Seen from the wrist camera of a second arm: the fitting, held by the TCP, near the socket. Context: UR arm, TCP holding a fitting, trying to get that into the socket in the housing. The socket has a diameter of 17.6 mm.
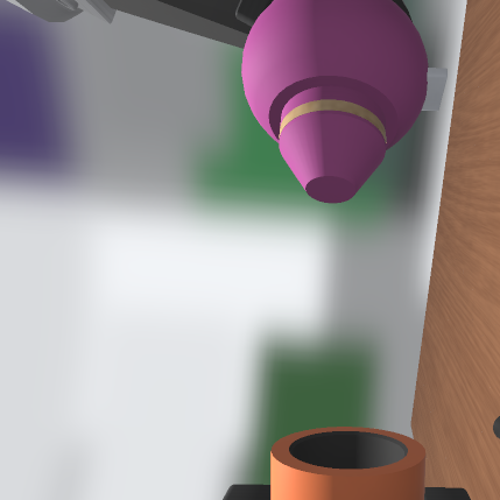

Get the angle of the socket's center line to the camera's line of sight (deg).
72
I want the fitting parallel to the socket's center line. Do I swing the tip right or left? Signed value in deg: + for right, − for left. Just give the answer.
1
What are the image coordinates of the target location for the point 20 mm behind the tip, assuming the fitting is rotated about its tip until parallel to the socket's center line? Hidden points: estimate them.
(332, 41)
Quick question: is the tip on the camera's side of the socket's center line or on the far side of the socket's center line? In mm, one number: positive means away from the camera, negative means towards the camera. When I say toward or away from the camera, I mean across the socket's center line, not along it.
-2
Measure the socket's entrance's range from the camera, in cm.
7.9 cm
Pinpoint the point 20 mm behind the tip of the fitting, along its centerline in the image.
(336, 73)
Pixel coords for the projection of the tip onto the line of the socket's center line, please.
(352, 194)
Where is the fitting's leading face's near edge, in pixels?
(330, 176)
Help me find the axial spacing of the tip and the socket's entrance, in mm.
39
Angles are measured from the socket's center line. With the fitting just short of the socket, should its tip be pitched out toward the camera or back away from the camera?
Back away from the camera
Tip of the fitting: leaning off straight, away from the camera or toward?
Toward
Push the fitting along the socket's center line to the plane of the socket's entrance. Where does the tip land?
(328, 452)
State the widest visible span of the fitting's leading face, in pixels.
50
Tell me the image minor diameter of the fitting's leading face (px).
27
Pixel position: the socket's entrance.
(348, 447)
